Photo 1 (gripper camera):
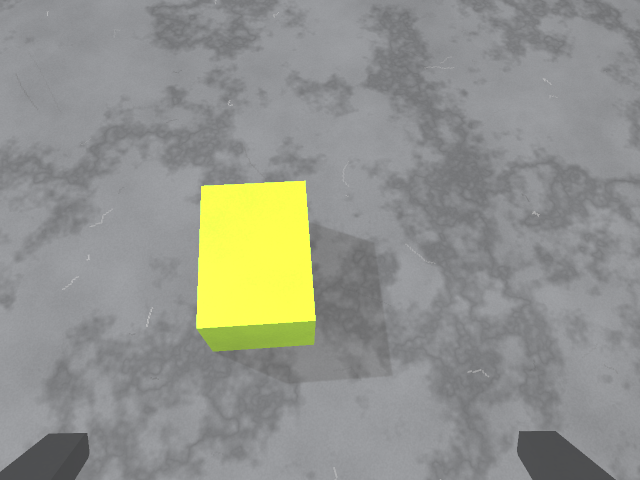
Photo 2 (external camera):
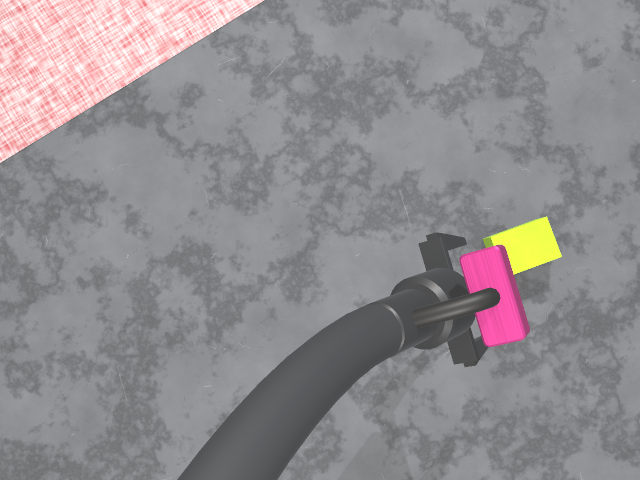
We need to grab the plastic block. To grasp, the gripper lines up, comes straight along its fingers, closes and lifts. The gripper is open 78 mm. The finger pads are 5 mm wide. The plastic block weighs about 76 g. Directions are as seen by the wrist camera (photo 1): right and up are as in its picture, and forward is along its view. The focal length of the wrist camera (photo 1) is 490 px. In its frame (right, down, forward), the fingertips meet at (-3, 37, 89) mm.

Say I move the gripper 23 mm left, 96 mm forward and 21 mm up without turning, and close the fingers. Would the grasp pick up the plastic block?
Yes.

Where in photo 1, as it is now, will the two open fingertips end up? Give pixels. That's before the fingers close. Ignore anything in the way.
(148, 280) and (355, 281)

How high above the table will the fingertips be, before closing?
29 mm

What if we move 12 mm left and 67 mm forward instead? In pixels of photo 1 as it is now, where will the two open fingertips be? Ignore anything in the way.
(152, 355) and (397, 354)

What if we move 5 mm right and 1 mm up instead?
(117, 435) and (546, 433)

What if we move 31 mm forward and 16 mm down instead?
(149, 454) and (466, 453)

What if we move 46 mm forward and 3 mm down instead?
(168, 385) and (450, 385)
